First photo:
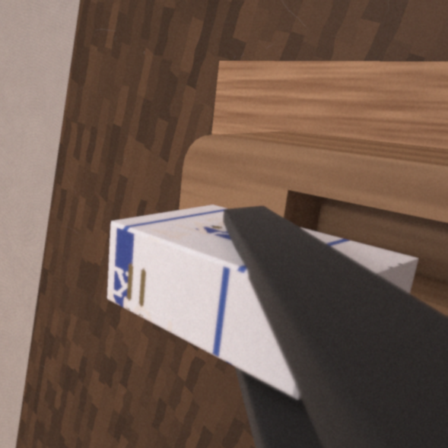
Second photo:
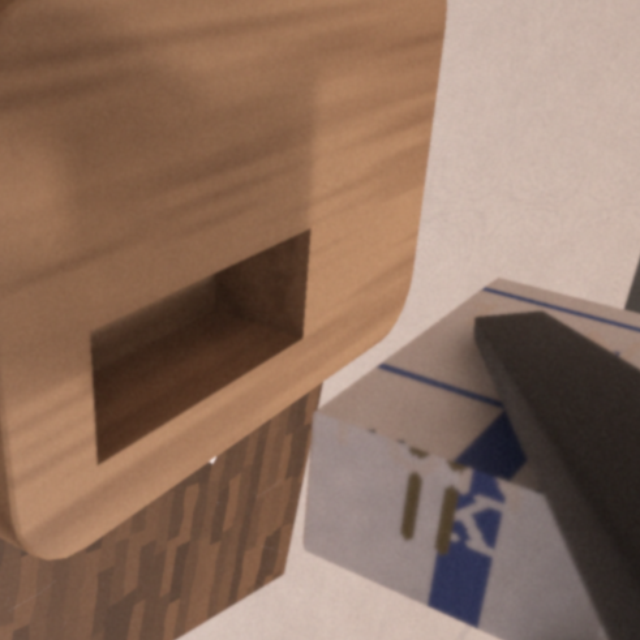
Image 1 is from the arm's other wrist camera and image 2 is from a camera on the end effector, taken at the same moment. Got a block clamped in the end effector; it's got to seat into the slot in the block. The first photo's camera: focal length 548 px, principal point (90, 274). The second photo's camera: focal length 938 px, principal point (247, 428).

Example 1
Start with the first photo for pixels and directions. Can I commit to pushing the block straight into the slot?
Yes. It's lined up and straight, so push it straight in.
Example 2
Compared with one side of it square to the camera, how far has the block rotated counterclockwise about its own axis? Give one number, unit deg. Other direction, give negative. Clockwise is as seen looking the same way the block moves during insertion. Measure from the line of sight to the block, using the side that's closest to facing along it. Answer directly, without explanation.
-31.1
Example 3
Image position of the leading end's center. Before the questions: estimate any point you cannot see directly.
(294, 266)
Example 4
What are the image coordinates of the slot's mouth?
(367, 244)
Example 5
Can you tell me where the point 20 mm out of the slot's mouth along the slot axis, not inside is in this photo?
(314, 260)
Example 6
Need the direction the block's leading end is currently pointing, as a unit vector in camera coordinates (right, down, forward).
[0.80, -0.18, 0.57]
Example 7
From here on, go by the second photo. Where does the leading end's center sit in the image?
(407, 397)
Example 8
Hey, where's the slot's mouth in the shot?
(214, 335)
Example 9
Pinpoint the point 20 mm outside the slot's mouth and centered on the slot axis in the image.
(357, 384)
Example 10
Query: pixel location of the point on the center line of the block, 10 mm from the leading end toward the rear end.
(494, 427)
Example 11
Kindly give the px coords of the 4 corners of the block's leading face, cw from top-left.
(313, 412), (491, 282), (472, 387), (302, 540)
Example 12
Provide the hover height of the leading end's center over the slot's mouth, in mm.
26.0 mm
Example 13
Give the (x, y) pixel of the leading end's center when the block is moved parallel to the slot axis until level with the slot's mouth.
(215, 333)
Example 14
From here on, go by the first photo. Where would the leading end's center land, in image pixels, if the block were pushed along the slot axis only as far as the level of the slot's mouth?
(366, 245)
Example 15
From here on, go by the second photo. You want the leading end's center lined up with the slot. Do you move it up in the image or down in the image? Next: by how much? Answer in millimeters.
down, 0.4 mm
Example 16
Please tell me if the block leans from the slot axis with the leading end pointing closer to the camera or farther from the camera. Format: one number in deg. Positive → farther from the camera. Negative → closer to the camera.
0.0
